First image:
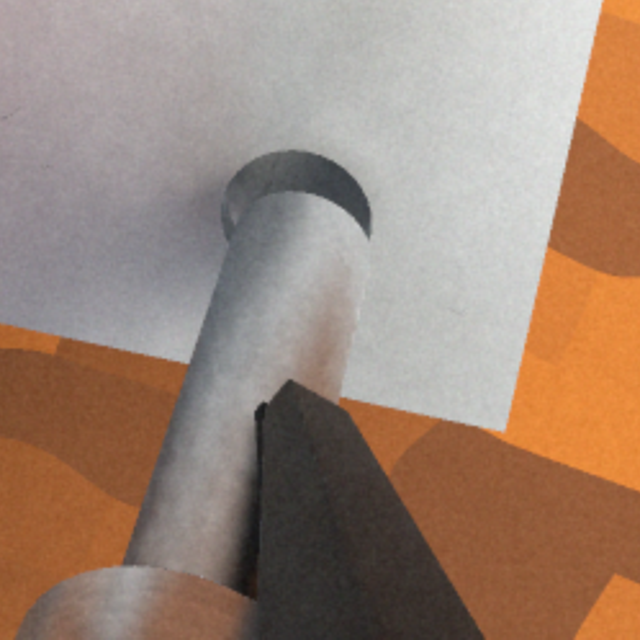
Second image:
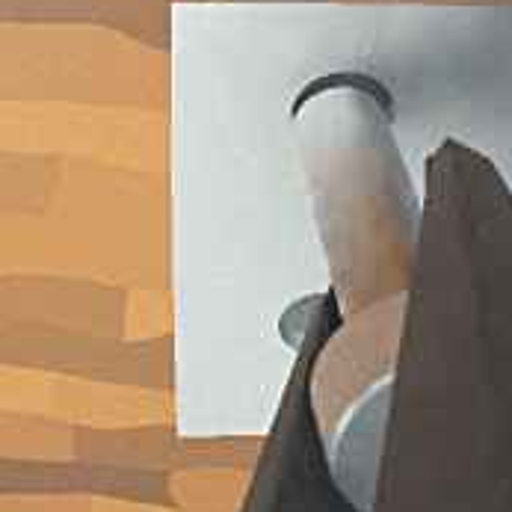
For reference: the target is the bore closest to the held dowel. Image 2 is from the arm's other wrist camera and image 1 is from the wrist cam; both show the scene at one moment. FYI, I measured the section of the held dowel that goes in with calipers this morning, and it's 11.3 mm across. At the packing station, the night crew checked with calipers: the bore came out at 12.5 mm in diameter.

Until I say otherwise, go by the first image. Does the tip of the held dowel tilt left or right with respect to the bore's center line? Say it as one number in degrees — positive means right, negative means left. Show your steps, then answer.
Tip at (303, 245)
30 mm back along its center line: (224, 519)
If it were straight, that would be at (268, 478)
The difference has a component of 37.6 px left
At about 14.86 px/mm, that's 37.6 / 14.86 = 2.5 mm
Its tail end leans asin(2.5 / 30) = 5° that way, so its tip points right
Final answer: 5
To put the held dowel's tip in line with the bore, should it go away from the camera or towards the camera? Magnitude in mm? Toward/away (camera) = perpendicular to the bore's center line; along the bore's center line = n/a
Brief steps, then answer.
The first image: tip at (303, 245), bore at (295, 218)
The second image: tip at (337, 127), bore at (343, 114)
Let g be the gap along the axis, d the offset away from the first image's camera, and s the offset to the right in the first image
s ≈ 0.9 mm
In the first image it looks 2.0 mm out along the axis: 0.5 g + 0.86 d = 2.0
In the second image it looks 1.4 mm out along the axis: 0.63 g - 0.77 d - 0.12 s = 1.4
Solving: g = 3.1 mm, d = 0.5 mm
Final answer: towards, 0.5 mm
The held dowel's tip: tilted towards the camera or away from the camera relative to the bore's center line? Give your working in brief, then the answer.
Tip at (303, 245)
30 mm back along its center line: (224, 519)
If it were straight, that would be at (268, 478)
The difference has a component of 52.5 px away from the camera
At about 12.49 px/mm, that's 52.5 / 12.49 = 4.2 mm
Its tail end leans asin(4.2 / 30) = 8° that way, so its tip points towards the camera
Final answer: towards
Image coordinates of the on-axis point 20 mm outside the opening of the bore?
(273, 358)
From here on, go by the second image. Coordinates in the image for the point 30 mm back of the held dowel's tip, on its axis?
(390, 281)
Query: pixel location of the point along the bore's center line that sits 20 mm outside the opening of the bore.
(359, 229)
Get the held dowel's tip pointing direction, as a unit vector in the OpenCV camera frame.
[-0.25, -0.56, 0.79]
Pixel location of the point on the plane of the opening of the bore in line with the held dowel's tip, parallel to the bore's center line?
(335, 111)
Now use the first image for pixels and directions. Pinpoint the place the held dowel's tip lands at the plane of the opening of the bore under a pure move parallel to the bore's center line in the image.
(306, 225)
